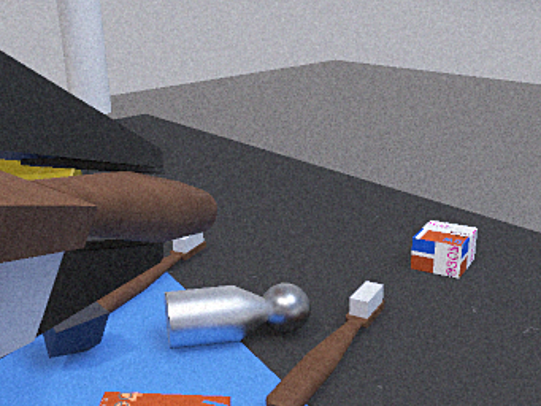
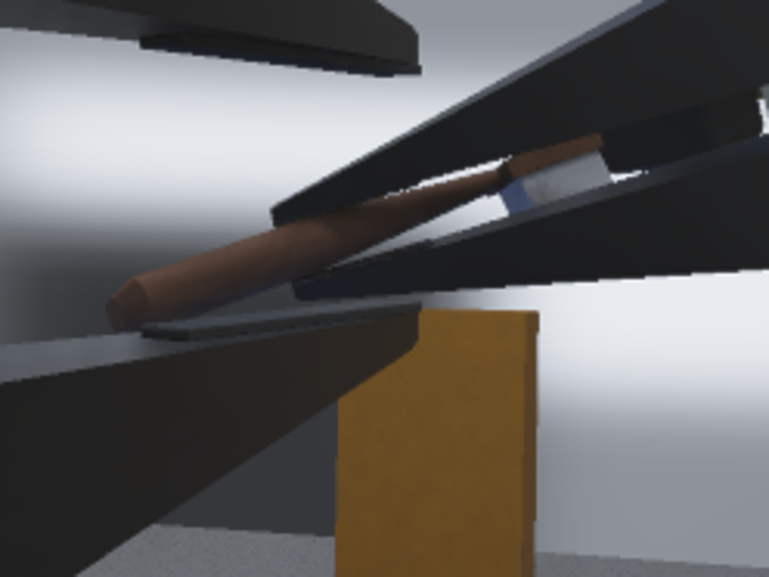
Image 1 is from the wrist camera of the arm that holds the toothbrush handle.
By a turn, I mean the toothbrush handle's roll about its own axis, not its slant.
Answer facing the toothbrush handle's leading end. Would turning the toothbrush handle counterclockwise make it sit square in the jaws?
no

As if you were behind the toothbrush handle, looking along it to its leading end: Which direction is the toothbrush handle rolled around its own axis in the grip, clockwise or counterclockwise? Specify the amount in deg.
19.2° clockwise
